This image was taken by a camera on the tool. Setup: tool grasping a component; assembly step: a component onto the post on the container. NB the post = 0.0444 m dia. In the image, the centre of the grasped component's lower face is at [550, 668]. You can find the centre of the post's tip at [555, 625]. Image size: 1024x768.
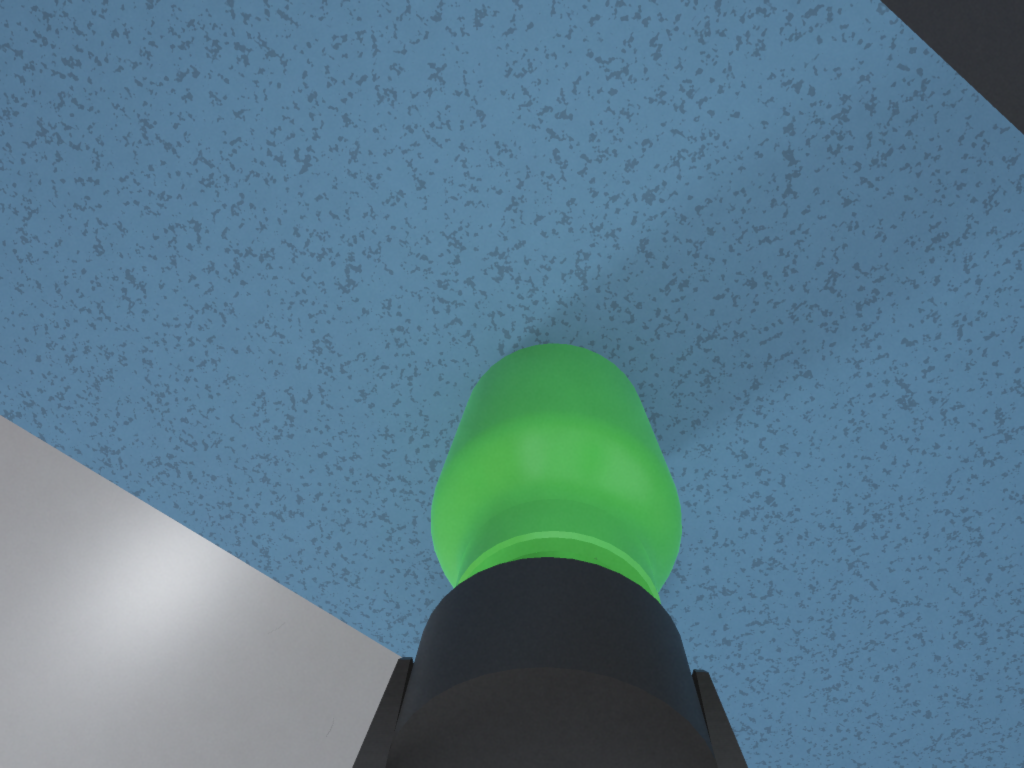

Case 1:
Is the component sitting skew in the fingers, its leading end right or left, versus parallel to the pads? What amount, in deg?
0°
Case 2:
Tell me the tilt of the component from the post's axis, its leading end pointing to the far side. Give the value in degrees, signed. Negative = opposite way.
0
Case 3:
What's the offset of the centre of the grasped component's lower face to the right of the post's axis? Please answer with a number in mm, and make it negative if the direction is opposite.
-1.1
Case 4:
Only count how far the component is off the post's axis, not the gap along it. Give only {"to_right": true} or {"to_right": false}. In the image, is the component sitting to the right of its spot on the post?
{"to_right": false}
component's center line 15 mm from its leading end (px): [550, 740]
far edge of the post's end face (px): [555, 703]
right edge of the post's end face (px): [659, 627]
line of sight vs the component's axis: 45°
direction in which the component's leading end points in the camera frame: [0.06, -0.32, 0.94]
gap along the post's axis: 11.0 mm
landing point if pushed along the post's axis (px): [550, 626]
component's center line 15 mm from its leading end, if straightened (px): [550, 740]
